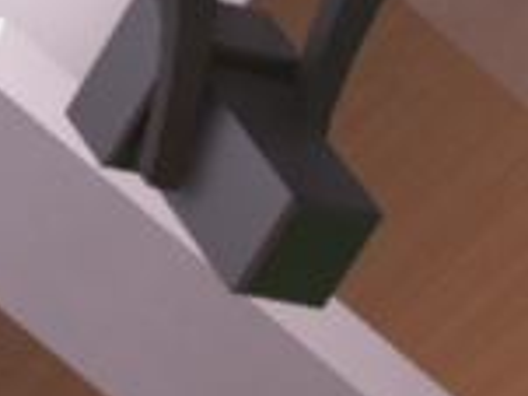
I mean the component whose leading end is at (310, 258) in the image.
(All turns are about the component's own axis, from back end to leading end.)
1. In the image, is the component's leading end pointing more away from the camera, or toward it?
toward

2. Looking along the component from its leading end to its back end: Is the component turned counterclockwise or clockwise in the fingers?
clockwise

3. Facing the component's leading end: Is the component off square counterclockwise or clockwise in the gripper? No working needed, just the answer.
clockwise
